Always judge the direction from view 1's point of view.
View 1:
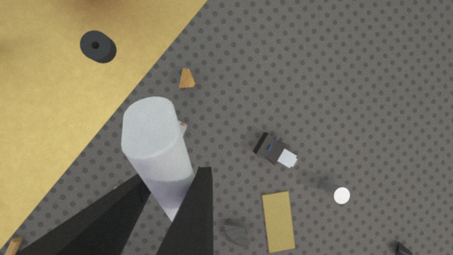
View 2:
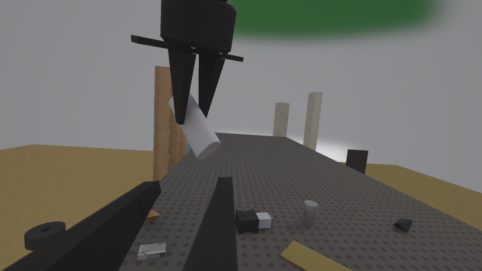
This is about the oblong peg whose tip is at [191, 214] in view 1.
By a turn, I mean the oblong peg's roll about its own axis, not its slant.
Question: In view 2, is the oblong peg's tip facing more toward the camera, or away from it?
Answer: toward
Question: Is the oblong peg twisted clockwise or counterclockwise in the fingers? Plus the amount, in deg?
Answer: 19° counterclockwise
